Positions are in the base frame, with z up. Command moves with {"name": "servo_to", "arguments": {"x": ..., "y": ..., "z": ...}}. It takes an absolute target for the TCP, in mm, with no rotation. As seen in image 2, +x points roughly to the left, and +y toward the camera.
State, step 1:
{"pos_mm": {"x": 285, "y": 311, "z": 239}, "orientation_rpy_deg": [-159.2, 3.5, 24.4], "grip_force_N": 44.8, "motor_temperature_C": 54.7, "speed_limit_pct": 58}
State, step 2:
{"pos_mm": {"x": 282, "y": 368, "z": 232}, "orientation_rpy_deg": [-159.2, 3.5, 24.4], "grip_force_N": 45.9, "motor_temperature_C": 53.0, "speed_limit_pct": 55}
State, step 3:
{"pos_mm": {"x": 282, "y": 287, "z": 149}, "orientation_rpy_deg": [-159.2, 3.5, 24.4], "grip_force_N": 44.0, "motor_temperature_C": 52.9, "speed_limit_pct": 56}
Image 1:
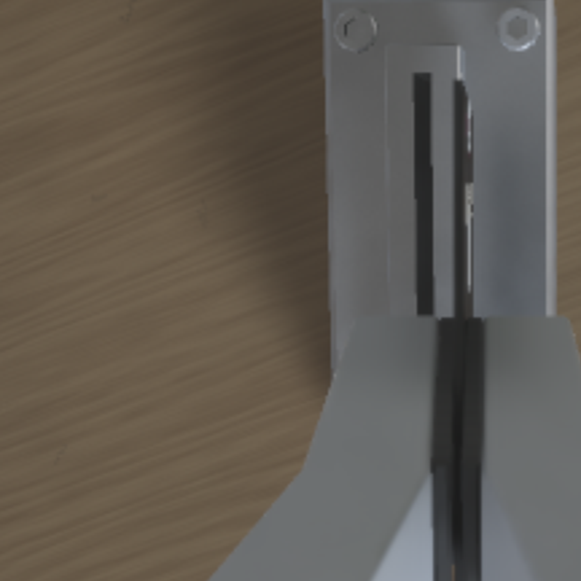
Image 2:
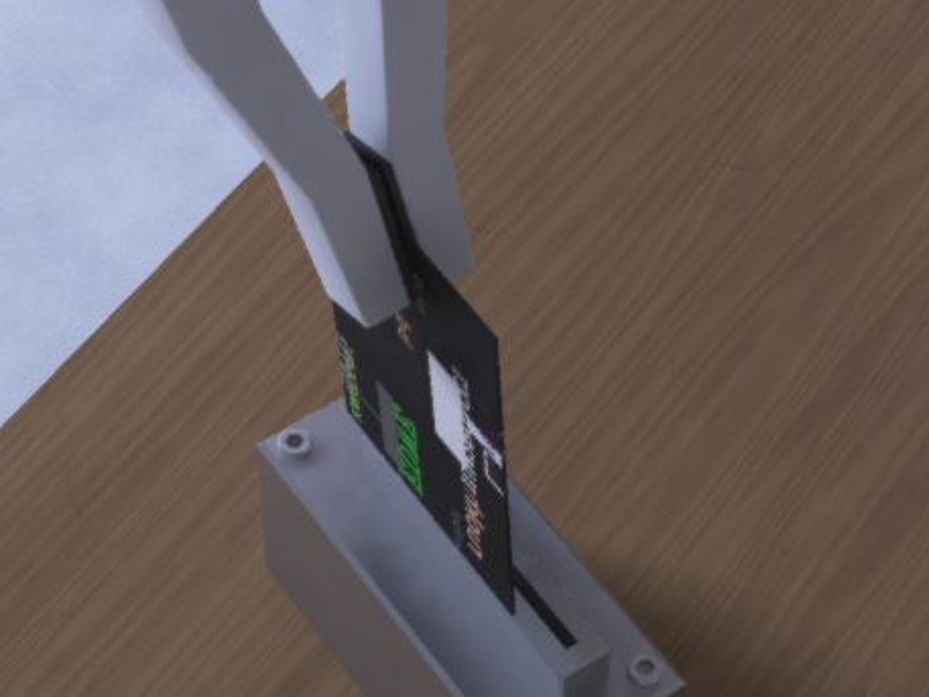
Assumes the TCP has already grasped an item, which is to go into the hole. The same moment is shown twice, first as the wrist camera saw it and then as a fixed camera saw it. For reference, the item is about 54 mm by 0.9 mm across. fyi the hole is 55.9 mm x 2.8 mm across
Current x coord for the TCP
282

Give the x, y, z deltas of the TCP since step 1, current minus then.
{"x": -3, "y": -24, "z": -90}

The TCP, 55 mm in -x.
{"name": "servo_to", "arguments": {"x": 227, "y": 287, "z": 149}}
